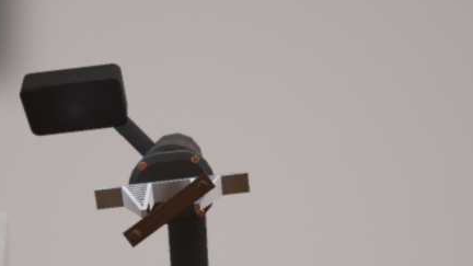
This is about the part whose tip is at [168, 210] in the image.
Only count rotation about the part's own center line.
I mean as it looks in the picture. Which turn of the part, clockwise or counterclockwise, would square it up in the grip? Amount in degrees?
30 degrees clockwise
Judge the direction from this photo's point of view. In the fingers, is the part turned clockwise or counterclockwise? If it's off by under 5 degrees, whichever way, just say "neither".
counterclockwise
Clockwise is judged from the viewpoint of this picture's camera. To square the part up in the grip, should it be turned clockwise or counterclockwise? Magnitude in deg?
30 degrees clockwise
